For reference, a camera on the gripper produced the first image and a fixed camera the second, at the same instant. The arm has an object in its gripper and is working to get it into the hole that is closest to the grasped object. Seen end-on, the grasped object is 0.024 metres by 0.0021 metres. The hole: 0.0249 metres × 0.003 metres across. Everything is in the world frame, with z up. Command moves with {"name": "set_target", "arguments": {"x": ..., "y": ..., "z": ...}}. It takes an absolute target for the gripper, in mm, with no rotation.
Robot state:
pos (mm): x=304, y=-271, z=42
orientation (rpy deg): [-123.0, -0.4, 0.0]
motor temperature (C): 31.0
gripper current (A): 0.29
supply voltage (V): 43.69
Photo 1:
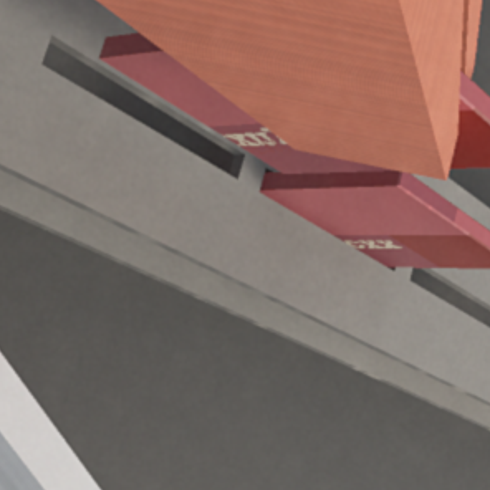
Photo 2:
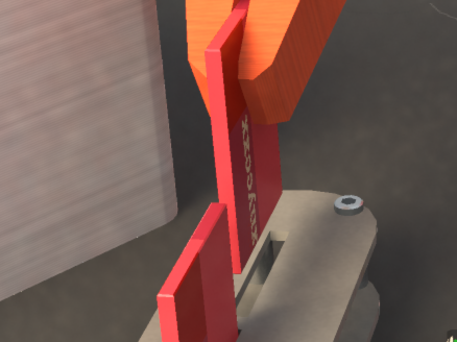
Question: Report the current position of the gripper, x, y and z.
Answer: x=304, y=-271, z=42
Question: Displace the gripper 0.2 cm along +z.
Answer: {"name": "set_target", "arguments": {"x": 304, "y": -271, "z": 44}}
